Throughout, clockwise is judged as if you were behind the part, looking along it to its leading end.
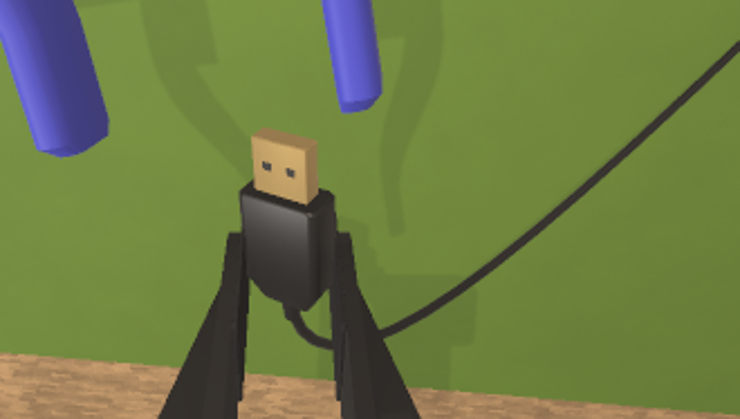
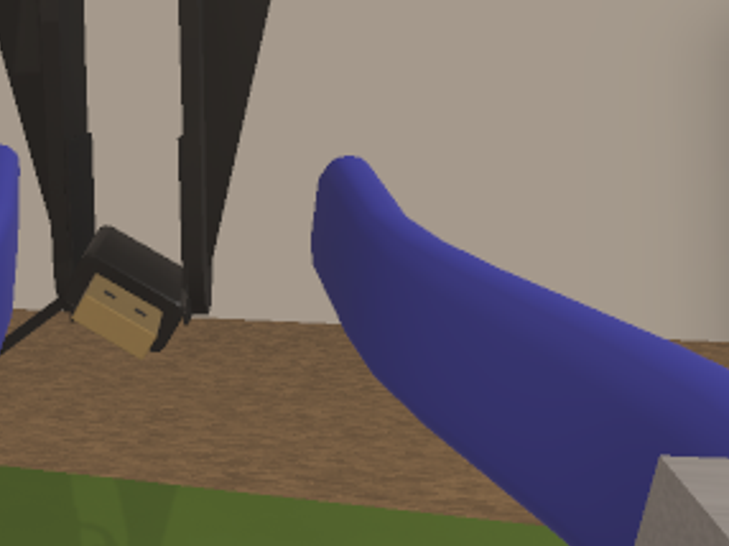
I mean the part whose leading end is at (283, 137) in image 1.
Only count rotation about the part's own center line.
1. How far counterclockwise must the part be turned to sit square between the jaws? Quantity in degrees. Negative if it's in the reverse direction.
-31.2
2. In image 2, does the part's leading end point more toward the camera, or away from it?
Toward
